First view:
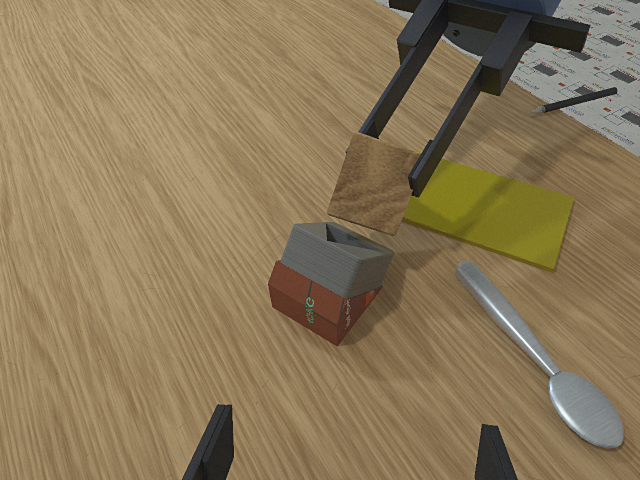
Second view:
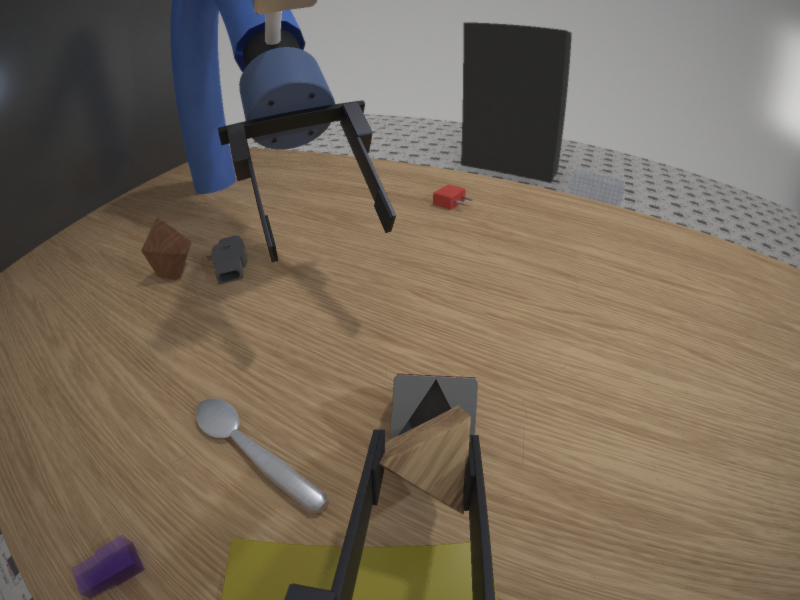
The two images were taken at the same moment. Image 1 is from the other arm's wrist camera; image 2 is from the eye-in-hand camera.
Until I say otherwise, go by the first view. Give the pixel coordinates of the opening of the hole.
[346, 238]
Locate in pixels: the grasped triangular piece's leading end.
[358, 222]
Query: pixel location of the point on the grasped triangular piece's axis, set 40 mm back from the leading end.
[381, 157]
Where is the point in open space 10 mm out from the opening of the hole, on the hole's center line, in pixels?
[352, 222]
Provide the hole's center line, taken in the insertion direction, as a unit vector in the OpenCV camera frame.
[-0.35, 0.91, 0.24]
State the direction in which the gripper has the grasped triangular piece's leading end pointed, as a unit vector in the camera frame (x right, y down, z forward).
[-0.32, 0.93, 0.19]
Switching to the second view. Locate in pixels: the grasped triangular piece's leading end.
[432, 443]
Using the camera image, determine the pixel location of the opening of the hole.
[433, 424]
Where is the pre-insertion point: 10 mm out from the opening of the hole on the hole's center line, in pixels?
[433, 426]
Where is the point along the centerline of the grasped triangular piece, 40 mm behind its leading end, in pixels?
[436, 462]
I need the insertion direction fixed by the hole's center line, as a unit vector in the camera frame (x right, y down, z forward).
[0.10, 0.20, 0.97]
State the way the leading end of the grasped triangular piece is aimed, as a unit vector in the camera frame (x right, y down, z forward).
[0.04, 0.17, 0.99]
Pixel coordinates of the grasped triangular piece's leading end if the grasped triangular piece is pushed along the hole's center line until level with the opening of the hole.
[432, 441]
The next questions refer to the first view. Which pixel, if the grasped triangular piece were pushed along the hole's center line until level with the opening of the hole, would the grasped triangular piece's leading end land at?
[352, 237]
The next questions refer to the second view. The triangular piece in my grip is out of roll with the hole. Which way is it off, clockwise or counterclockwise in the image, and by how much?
Clockwise, by 29.4°.
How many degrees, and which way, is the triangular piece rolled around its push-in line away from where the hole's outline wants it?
29.4° clockwise.
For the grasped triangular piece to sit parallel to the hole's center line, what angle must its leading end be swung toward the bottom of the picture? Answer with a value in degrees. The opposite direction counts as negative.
2.1
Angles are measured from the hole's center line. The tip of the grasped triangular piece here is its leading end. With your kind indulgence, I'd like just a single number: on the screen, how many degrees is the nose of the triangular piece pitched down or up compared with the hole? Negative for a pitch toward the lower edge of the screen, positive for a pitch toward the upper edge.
+2.1°
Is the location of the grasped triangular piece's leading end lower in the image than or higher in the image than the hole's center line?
lower
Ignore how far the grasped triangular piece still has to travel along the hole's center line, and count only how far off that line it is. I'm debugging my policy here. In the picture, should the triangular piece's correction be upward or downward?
Upward
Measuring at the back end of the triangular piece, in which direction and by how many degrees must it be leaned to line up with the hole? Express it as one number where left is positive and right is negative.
+3.2°
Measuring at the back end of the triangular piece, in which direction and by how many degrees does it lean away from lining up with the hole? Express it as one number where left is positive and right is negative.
-3.2°
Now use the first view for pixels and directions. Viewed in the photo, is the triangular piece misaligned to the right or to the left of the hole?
Right
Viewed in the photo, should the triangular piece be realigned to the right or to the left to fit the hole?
Left
